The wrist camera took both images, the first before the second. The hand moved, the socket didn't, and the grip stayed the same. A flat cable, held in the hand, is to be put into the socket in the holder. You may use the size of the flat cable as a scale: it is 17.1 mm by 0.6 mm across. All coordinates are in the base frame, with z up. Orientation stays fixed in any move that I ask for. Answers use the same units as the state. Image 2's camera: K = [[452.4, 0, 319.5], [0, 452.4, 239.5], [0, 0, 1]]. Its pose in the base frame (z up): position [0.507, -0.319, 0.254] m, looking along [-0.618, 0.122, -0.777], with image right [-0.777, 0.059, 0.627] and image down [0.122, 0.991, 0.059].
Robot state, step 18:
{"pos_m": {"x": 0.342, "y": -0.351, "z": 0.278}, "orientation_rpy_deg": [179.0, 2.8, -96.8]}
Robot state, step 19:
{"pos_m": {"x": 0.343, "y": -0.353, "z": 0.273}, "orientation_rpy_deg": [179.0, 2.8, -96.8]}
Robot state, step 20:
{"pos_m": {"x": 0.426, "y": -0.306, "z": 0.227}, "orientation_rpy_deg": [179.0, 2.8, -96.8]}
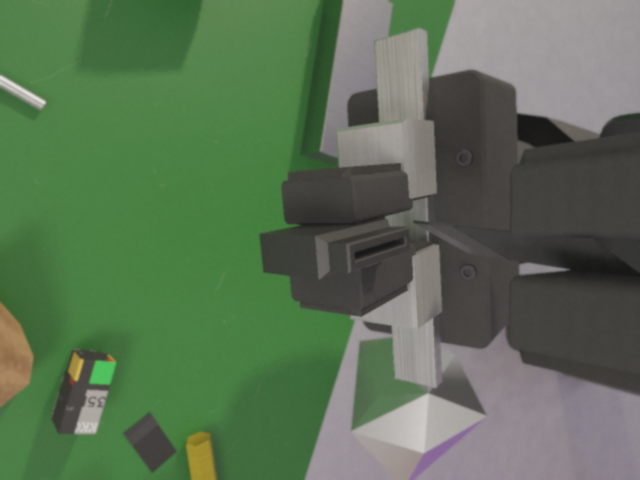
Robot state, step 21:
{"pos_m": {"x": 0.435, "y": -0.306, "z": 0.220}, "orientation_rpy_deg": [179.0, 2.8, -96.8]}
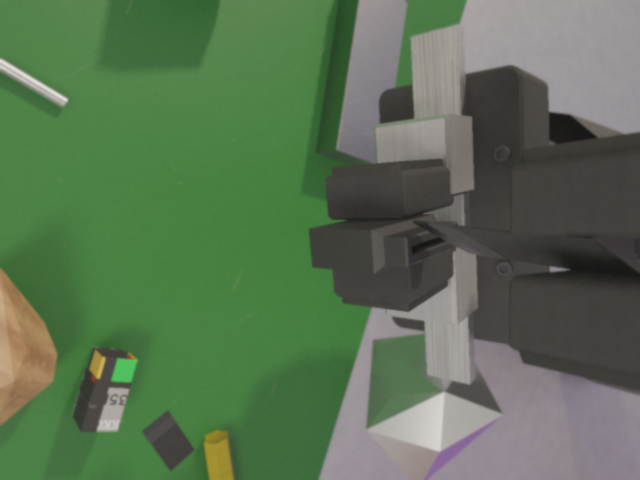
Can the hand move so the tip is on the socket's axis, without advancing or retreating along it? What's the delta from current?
{"x": -0.001, "y": 0.001, "z": 0.000}

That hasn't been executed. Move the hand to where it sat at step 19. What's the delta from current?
{"x": -0.092, "y": -0.047, "z": 0.053}

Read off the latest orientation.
[179.0, 2.8, -96.8]

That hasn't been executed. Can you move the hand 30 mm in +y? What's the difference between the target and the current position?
{"x": 0.000, "y": 0.030, "z": 0.000}
